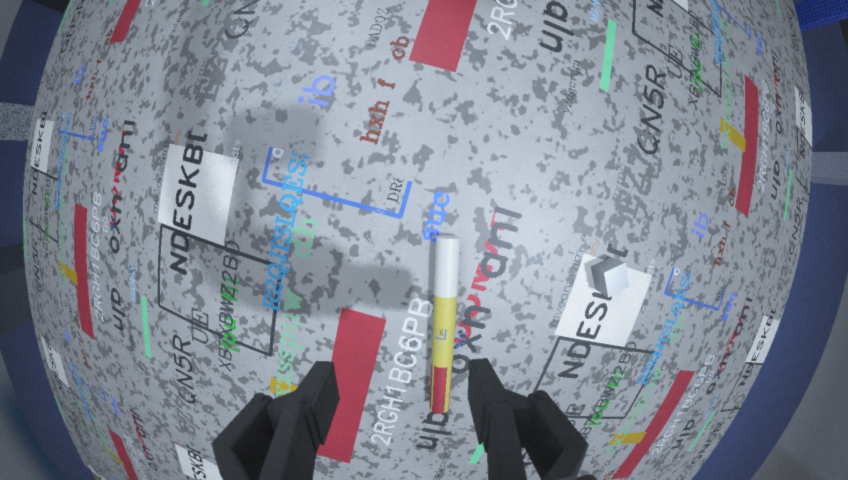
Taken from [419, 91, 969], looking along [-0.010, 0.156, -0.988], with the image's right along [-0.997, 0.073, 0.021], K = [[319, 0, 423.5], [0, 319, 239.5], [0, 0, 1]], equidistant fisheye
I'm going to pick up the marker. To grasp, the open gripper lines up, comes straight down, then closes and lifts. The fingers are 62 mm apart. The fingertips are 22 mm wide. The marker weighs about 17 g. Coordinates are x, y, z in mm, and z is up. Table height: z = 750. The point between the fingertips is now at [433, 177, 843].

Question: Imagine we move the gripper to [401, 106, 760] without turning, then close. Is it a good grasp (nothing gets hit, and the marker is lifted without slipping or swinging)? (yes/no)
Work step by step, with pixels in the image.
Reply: Open fingertips: [398, 212] and [491, 210]
Their height above the table: 10 mm
Way in: clear.
Between the pads: nothing. They close 6 mm to the side of it.
Answer: no

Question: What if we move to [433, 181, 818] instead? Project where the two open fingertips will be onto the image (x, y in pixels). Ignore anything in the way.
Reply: [348, 363] and [461, 361]

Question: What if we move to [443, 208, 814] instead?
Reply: [339, 396] and [443, 395]

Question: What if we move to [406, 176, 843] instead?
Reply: [392, 377] and [522, 369]

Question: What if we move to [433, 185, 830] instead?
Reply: [344, 379] and [464, 377]
